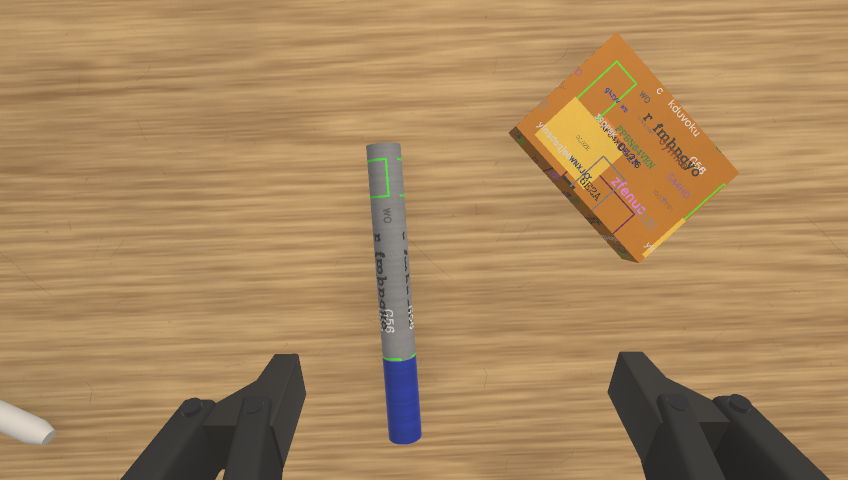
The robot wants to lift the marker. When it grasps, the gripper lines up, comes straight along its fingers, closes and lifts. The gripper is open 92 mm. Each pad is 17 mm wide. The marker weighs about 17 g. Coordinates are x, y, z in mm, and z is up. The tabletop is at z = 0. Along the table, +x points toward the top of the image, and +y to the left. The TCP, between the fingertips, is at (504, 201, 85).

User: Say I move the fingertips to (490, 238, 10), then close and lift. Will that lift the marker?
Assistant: Yes

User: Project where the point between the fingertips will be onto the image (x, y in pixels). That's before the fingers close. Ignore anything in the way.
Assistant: (367, 341)
